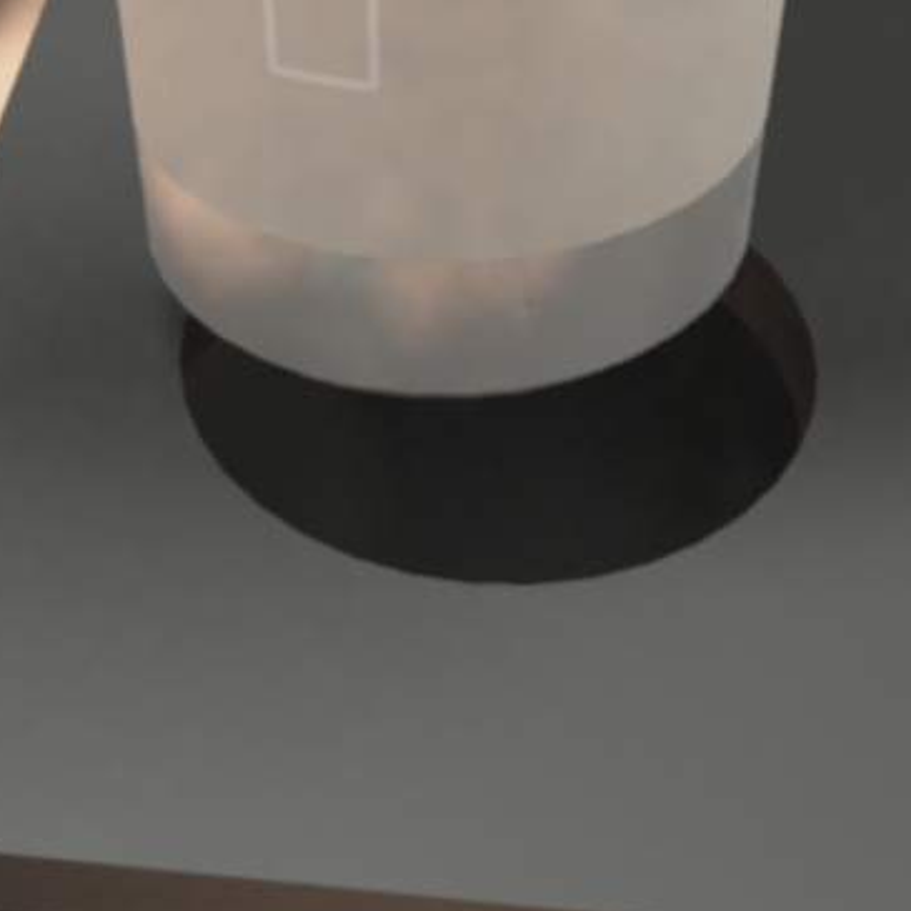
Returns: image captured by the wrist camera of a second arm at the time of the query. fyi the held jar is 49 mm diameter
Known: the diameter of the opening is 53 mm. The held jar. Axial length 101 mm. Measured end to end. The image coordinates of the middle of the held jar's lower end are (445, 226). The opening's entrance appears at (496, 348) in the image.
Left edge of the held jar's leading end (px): (177, 221)
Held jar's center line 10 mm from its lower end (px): (447, 116)
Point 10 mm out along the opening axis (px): (504, 250)
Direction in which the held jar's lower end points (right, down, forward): [0.03, 0.66, 0.75]
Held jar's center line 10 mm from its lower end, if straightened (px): (450, 121)
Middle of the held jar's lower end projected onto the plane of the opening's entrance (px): (442, 291)
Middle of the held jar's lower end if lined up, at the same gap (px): (501, 282)
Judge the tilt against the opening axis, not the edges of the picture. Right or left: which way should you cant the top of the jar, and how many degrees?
Right, 2 degrees
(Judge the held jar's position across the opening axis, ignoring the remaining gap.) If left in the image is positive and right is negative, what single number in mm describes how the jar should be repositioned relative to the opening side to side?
-4.8 mm
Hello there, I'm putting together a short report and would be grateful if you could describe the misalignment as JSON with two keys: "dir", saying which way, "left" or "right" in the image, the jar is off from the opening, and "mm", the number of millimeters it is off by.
{"dir": "left", "mm": 4.8}
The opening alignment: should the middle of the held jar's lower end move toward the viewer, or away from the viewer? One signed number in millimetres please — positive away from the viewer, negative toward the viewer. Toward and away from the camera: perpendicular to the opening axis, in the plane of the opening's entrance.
-6.8
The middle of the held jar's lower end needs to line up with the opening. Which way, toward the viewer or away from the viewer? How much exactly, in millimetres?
Toward, 6.8 mm
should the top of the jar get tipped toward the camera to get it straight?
yes
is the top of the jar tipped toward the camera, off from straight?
no
